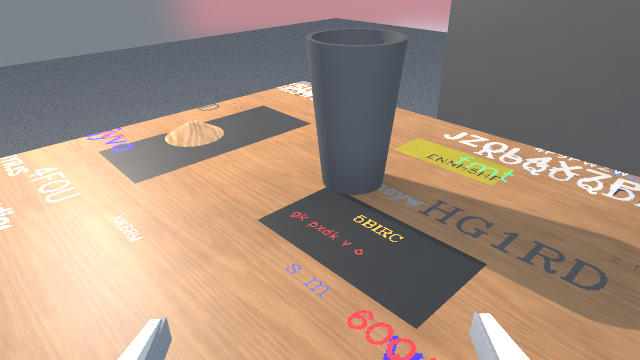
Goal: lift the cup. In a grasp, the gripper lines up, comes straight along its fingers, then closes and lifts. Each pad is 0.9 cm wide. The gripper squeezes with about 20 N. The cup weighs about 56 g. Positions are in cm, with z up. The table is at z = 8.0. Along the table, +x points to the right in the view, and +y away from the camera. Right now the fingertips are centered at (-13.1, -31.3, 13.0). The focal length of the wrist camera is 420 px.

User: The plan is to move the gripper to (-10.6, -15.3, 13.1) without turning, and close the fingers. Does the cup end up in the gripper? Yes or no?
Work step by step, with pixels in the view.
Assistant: Open fingertips: (287, 126) and (430, 124)
Their height above the table: 5.1 cm
Way in: clear.
The fingers overlap it by 0.5 cm from their tips.
They meet a corner or a slope.
That's too steep for friction to hold.
Answer: No

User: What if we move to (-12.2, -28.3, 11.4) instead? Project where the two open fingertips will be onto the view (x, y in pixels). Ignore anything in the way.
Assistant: (224, 295) and (461, 291)

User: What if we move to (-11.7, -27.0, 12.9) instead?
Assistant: (240, 240) and (471, 236)
